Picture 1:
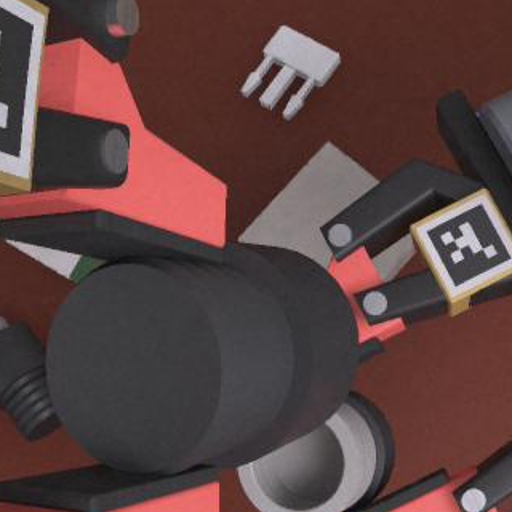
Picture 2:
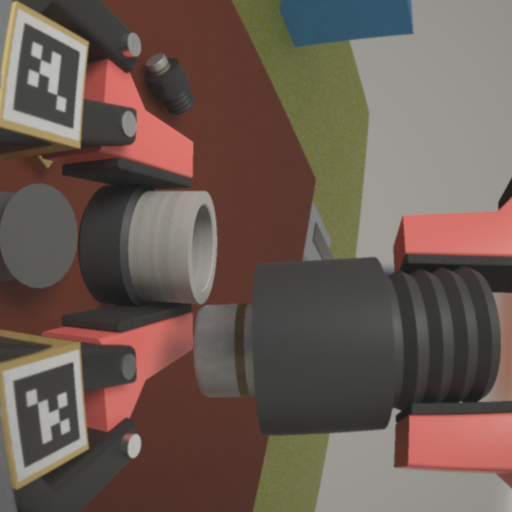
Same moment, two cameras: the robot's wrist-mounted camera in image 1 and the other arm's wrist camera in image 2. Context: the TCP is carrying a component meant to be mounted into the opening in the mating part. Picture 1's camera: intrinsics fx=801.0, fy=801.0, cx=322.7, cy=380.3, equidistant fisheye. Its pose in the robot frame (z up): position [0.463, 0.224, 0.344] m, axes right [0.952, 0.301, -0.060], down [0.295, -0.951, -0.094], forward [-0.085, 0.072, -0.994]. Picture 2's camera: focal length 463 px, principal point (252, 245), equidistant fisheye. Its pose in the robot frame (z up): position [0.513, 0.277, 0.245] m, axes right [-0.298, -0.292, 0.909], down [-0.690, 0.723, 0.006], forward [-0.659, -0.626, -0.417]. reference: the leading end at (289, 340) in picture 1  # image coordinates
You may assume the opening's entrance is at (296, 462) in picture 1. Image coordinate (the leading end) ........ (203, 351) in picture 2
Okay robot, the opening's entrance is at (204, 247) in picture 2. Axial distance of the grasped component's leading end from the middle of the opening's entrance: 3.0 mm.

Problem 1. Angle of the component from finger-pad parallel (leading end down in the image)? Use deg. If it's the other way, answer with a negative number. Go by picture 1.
-5.8
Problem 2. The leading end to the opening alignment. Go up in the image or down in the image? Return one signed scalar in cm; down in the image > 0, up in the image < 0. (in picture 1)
2.26
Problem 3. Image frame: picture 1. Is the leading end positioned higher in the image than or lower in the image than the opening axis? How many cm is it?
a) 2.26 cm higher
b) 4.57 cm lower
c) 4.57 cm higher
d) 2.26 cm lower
a
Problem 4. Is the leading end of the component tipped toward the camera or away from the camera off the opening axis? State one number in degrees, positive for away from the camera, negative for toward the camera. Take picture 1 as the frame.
-1.0
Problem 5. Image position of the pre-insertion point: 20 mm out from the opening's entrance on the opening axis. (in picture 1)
(254, 474)
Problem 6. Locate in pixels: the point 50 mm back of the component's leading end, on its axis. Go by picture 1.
(147, 365)
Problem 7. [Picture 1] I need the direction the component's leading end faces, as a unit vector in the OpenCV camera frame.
[0.32, -0.11, 0.94]
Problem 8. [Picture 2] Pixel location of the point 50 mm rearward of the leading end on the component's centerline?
(454, 336)
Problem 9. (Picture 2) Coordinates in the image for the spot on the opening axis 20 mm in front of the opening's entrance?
(296, 250)
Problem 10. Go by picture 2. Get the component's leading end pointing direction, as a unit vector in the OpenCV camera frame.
[-0.99, 0.06, 0.10]
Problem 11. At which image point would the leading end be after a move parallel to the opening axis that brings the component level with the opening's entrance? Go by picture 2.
(189, 350)
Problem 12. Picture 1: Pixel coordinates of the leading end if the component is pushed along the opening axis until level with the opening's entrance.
(294, 341)
